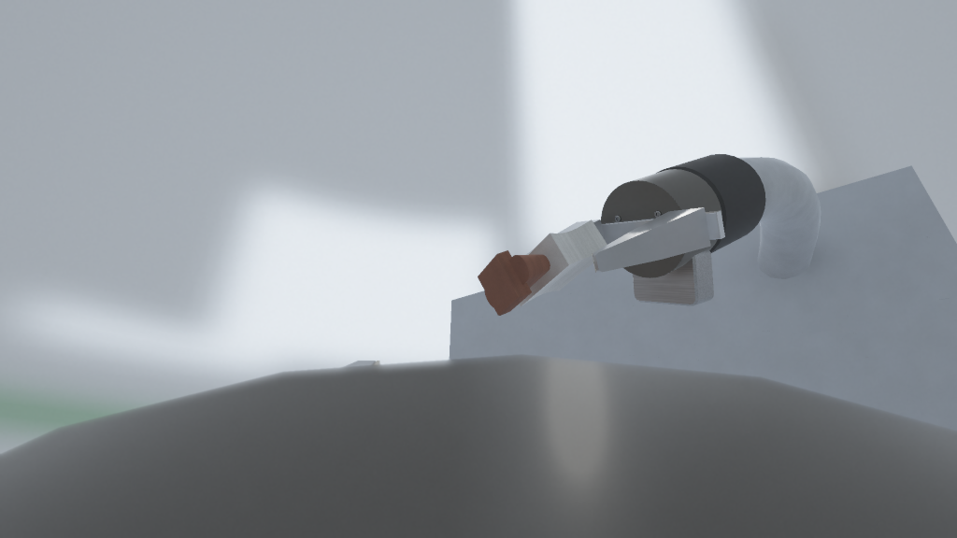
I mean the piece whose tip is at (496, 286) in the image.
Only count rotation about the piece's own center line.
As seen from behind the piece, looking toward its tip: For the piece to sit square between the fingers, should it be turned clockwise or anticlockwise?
Anticlockwise
